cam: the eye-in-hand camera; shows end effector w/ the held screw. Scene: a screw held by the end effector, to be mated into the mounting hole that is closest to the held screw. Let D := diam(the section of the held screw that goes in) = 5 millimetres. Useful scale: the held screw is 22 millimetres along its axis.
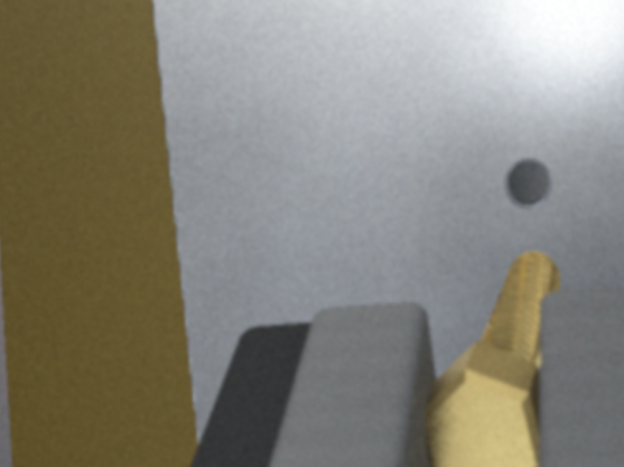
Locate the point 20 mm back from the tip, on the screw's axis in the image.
[486, 423]
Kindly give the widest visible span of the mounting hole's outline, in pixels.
44 px
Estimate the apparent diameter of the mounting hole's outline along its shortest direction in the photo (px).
41 px
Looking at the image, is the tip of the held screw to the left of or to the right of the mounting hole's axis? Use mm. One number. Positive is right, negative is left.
2.4
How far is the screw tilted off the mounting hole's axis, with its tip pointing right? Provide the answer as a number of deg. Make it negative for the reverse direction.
7
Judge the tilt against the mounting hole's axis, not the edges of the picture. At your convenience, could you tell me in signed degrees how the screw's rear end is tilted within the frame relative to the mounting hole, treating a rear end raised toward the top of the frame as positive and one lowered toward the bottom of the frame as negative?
-10°
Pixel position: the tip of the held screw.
[534, 277]
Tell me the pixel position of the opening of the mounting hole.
[528, 183]
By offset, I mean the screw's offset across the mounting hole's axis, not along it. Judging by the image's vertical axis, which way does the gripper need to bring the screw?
Up
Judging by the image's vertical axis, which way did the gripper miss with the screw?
Down
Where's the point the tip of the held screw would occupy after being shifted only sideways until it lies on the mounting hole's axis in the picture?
[509, 262]
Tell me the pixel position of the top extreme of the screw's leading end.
[534, 250]
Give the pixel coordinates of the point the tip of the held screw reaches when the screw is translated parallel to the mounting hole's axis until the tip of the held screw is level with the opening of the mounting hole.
[546, 193]
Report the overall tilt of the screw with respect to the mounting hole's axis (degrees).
12°
